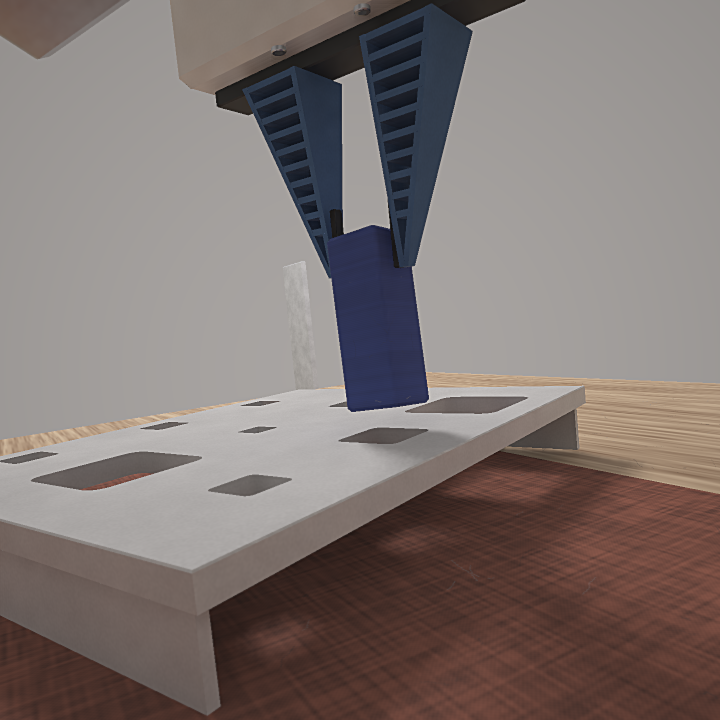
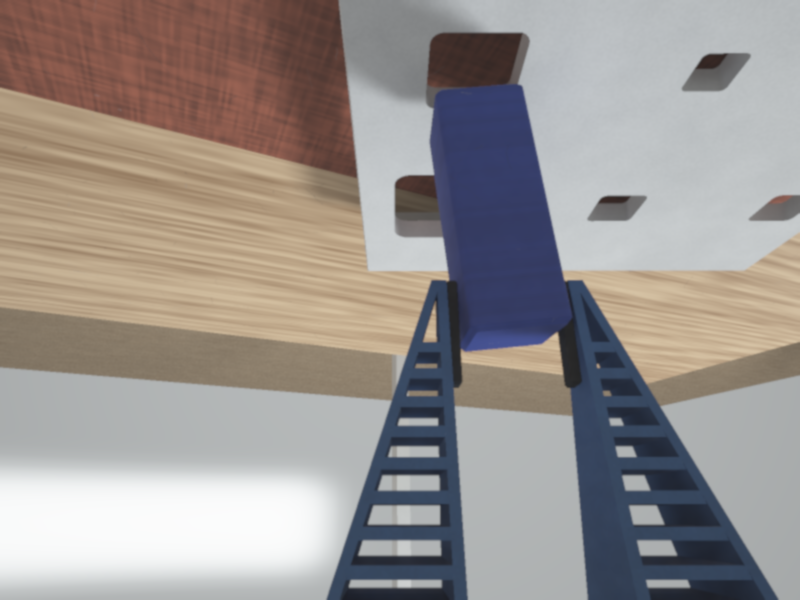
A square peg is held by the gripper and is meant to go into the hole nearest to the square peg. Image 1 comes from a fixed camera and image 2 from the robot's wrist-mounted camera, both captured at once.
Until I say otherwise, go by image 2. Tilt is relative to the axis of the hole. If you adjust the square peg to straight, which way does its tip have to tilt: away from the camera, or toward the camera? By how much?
Away from the camera, 6 degrees
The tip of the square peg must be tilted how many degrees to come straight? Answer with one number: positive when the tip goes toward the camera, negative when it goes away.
-6°
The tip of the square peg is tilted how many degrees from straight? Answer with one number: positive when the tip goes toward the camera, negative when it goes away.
+6°
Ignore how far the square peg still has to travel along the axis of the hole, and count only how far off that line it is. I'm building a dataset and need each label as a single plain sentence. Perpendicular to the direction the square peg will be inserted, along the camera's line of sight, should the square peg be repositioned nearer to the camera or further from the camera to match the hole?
It should be repositioned nearer to the camera.
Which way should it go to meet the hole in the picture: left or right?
Right
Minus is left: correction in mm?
1 mm
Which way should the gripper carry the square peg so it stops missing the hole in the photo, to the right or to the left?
It should carry it to the right.
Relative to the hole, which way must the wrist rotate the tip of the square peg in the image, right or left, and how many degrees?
Right, 5 degrees
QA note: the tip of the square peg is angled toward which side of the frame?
Left
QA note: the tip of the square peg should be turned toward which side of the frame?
Right
